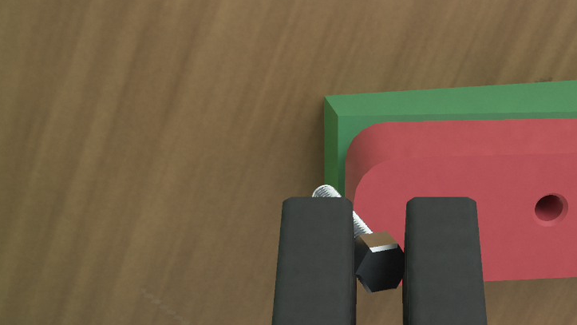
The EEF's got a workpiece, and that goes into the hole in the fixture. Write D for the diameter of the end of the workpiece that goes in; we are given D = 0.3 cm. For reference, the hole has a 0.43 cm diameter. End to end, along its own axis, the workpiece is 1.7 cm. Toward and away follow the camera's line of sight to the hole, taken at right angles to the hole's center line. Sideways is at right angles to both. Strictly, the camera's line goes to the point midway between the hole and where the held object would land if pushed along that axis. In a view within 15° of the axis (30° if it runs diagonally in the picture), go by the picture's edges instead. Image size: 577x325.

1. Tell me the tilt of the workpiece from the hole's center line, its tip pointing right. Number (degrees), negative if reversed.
-14

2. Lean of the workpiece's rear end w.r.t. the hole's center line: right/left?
right

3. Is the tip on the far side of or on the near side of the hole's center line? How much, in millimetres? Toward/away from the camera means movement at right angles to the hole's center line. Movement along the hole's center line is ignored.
near side, 26.7 mm

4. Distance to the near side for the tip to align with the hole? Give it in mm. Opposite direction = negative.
-26.7
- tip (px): [324, 196]
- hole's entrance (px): [550, 209]
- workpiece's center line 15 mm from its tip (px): [375, 258]
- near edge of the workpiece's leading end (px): [318, 186]
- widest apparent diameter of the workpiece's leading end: 28 px
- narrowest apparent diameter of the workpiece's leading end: 24 px
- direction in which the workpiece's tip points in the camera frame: [-0.38, -0.35, 0.86]
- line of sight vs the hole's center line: 33°
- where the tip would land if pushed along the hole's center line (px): [315, 133]
